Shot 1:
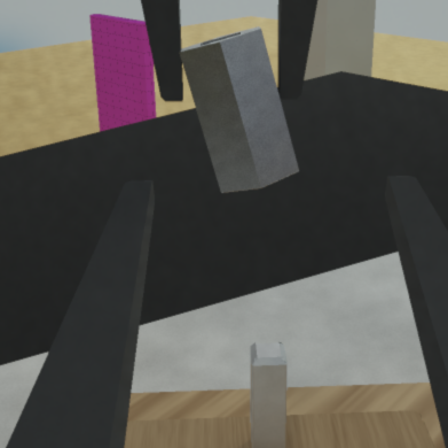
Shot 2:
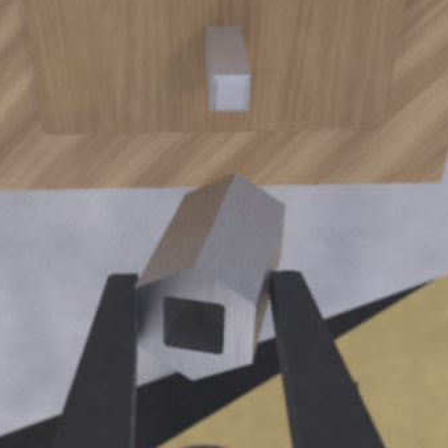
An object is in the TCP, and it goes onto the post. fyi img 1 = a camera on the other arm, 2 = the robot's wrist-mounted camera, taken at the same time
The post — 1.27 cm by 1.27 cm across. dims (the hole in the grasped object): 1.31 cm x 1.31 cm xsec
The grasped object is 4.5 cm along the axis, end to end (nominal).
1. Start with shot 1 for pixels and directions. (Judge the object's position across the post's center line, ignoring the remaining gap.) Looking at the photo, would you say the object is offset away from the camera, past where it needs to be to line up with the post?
No
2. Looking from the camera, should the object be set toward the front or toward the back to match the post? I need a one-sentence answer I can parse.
It should be set toward the back.
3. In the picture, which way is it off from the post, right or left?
left
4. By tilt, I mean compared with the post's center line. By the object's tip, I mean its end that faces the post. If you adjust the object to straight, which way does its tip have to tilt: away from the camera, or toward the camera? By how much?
Away from the camera, 5.5 degrees
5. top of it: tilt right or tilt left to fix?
right
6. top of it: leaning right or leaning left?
left
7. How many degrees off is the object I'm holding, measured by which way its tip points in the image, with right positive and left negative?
15.3°
